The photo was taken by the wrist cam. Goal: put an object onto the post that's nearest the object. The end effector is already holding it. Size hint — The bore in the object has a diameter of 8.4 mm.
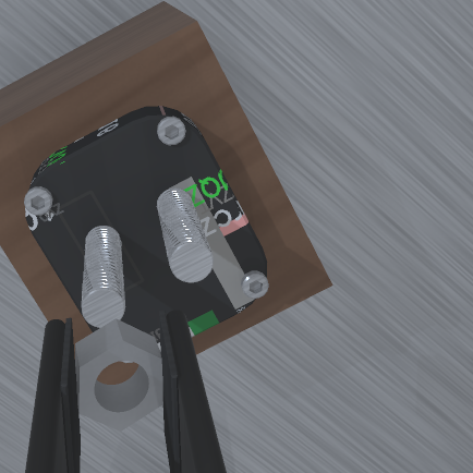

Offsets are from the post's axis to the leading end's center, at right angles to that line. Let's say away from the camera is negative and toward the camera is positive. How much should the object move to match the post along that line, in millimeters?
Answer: +3 mm
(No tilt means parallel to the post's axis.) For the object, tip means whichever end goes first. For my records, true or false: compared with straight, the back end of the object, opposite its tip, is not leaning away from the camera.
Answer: True
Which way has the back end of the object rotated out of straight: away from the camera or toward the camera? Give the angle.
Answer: Toward the camera, 3°
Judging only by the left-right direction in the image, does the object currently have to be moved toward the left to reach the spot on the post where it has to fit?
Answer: Yes
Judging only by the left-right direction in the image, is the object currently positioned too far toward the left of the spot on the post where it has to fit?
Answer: No
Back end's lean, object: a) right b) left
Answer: a
